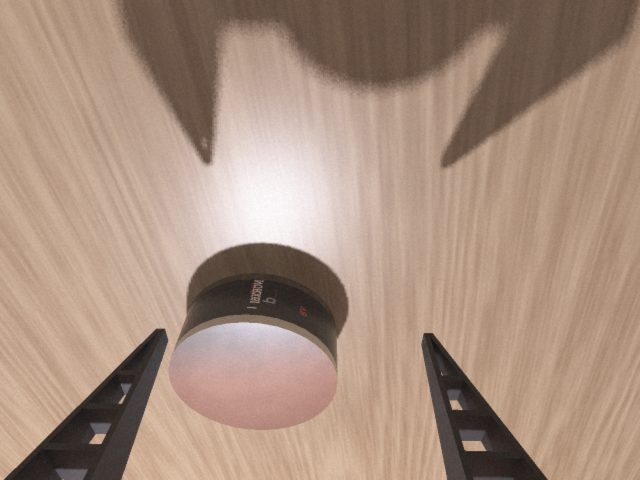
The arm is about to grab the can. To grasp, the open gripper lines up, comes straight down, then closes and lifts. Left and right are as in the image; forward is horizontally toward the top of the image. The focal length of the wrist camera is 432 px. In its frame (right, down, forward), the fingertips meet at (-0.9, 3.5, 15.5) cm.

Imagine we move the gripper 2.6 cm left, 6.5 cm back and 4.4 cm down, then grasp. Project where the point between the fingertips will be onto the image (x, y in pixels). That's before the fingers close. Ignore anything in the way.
(255, 357)

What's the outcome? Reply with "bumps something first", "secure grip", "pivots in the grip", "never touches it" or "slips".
secure grip

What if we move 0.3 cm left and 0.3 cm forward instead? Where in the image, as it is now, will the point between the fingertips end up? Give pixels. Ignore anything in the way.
(284, 331)

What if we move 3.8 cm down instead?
(299, 270)

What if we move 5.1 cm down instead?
(301, 252)

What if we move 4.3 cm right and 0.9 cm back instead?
(410, 355)
